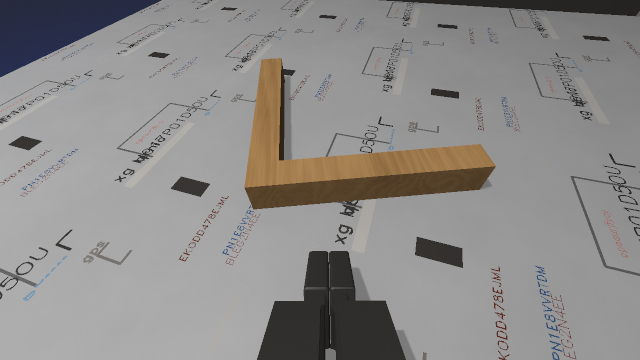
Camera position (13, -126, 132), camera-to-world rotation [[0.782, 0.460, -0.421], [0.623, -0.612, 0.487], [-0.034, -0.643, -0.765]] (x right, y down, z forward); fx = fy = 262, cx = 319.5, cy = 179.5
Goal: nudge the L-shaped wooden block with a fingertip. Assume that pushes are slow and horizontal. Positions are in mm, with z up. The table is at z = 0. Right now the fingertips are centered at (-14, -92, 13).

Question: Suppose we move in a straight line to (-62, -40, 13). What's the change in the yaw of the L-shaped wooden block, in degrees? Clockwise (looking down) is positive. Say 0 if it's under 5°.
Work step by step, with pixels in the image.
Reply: The push goes from (329, 275) to (318, 162).
In the image, it goes mostly up.
The center of mass is at (314, 140).
The push's line passes through the center of mass.
Pushing up, through the center of mass, slides it with almost no turn.
Answer: 0
